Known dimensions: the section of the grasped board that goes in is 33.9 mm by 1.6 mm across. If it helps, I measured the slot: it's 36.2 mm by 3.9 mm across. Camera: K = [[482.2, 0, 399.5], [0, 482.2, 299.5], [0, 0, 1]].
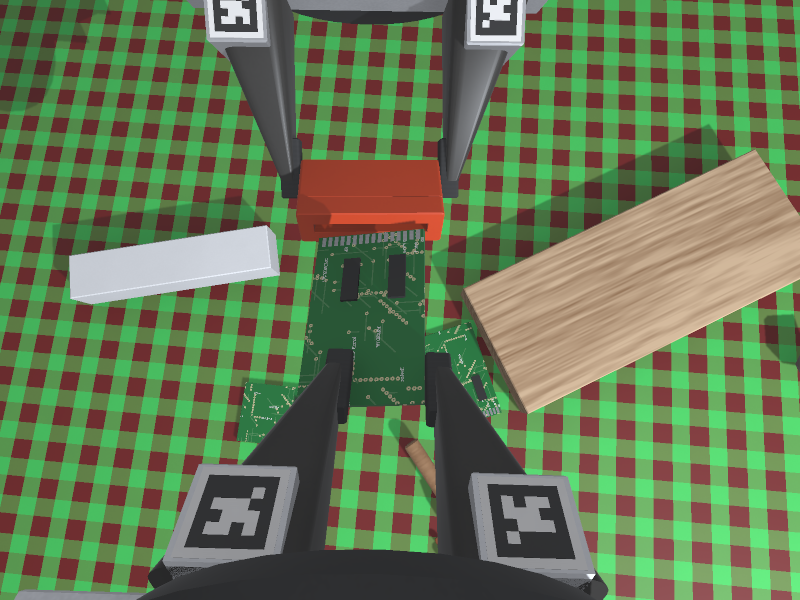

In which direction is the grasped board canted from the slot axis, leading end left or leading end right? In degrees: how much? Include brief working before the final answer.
Leading end at (371,234)
50 mm back along its center line: (360,383)
If it were straight, that would be at (372,384)
The difference has a component of 12.0 px left
At about 3.81 px/mm, that's 12.0 / 3.81 = 3.1 mm
Its rear end leans asin(3.1 / 50) = 4° that way, so its leading end points right
Final answer: 4 degrees right

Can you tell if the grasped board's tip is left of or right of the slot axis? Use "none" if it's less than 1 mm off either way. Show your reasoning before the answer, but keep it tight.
Leading end at (371,234), slot at (371,228)
Gap along the axis ≈ 2.9 mm
Pushed straight in, it lands at (371,227)
Its miss has a component of 0.3 px right
Scale that way ≈ 3.13 px/mm
Offset = 0.3 / 3.13 = 0.1 mm
Final answer: none

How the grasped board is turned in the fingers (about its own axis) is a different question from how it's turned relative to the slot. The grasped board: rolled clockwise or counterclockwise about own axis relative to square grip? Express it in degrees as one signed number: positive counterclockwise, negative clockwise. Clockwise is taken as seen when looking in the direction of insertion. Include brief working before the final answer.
Across its leading end, its midline runs from (320,239) to (424,229)
Square in the fingers, that would run from (317,232) to (424,236)
So it's rolled about 12° counterclockwise
Final answer: +12

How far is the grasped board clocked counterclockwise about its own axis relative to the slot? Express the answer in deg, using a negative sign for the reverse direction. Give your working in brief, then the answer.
Across its leading end, its midline runs from (320,239) to (424,229)
Matched to the slot, that would run from (317,232) to (424,236)
So it's rolled about 12° counterclockwise
Final answer: +12
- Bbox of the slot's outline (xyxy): [313, 224, 427, 232]
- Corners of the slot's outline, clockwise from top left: (313,224), (427,224), (426,231), (314,232)
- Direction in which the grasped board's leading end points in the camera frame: [0.03, -0.86, 0.52]
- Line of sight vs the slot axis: 51 degrees
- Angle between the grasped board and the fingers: 20 degrees
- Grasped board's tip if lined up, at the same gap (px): (371,235)
